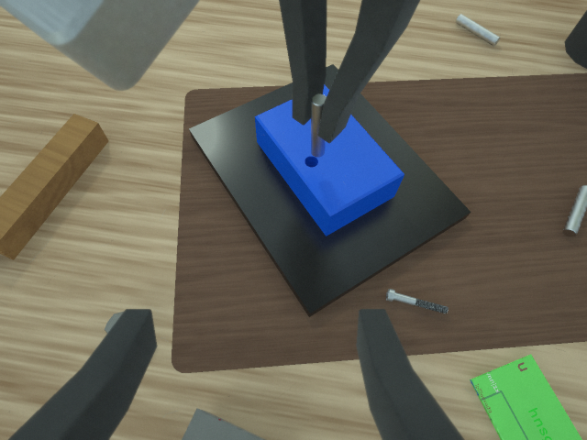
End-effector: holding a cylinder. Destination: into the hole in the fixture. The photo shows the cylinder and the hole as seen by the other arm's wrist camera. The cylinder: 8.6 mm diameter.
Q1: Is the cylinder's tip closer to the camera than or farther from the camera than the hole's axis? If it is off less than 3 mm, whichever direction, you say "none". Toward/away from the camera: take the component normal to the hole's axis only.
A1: closer
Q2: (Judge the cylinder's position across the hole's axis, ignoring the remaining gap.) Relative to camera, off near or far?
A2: Near
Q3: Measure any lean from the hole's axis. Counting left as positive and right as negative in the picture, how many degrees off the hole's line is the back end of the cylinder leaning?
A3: 3°
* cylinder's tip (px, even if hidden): [317, 152]
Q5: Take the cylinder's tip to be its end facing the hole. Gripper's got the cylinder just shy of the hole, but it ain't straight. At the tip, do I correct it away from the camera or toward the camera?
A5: Away
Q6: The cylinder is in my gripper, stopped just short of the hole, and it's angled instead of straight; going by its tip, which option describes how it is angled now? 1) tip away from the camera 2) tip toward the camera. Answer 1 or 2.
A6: 2
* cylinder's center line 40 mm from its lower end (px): [319, 104]
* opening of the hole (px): [311, 161]
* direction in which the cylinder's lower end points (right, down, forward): [0.03, 0.50, 0.87]
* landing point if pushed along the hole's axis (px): [316, 166]
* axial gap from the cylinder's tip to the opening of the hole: 15.7 mm
